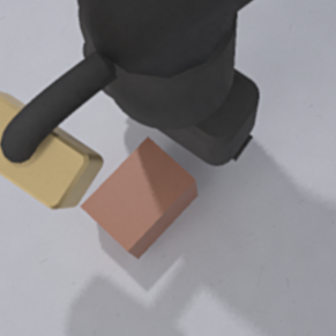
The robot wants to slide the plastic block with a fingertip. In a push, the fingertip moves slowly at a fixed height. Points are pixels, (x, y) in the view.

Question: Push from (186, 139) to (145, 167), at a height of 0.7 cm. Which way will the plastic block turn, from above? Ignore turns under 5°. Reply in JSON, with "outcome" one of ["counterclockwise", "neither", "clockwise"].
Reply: {"outcome": "counterclockwise"}
